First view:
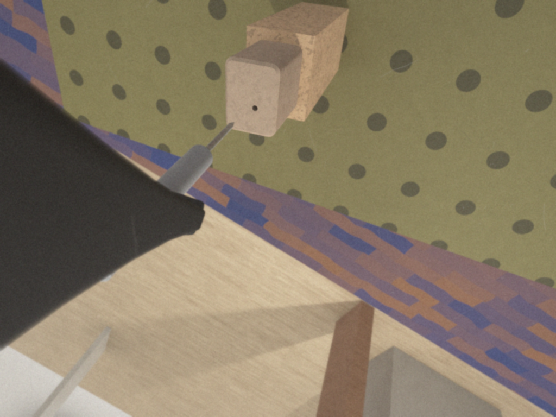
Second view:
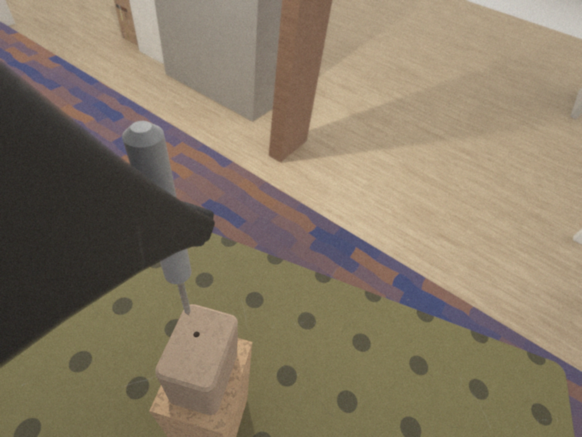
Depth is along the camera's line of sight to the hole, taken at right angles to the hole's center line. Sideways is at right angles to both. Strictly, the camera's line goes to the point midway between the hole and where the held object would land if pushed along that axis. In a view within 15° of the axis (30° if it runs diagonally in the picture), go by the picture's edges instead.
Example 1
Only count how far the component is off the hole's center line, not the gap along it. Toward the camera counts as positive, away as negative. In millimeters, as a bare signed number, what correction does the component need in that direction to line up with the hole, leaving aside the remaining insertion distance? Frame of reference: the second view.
-1.8

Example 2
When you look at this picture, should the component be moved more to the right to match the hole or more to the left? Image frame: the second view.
right

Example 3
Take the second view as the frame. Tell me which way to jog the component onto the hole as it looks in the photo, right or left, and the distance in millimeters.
Right, 1.2 millimeters
